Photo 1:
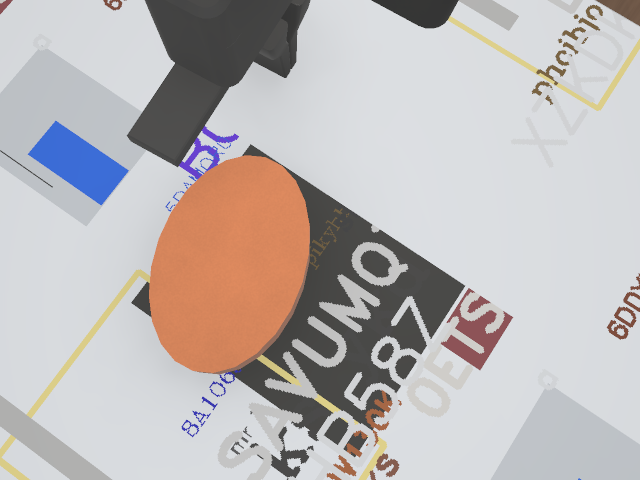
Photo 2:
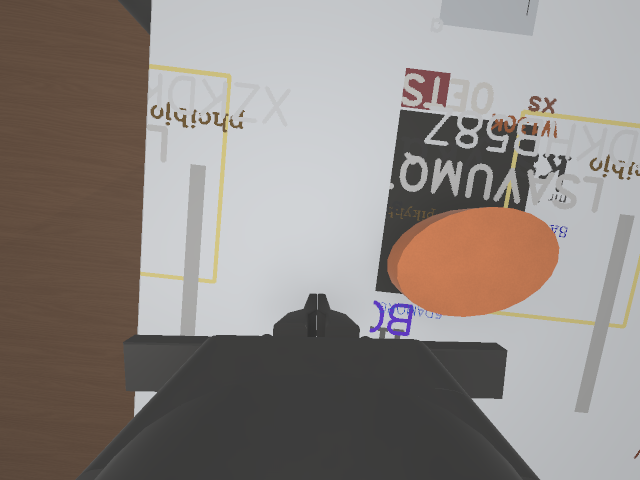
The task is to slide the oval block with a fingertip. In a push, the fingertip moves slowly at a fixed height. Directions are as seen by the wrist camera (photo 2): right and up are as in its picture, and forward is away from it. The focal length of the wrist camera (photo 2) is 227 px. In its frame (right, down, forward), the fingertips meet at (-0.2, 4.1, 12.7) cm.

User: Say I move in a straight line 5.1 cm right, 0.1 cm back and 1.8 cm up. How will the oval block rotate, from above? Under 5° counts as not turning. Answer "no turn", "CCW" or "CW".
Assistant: no turn

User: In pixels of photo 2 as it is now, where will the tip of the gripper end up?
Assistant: (409, 281)

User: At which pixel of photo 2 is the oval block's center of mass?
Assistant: (467, 260)

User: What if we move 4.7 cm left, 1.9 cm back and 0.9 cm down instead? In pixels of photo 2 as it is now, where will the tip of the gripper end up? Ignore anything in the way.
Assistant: (216, 346)

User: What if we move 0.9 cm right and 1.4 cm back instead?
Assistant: (334, 322)

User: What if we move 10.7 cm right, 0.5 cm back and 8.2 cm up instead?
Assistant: (517, 163)

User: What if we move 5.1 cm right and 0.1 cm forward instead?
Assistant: (408, 313)

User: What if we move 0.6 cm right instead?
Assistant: (328, 313)
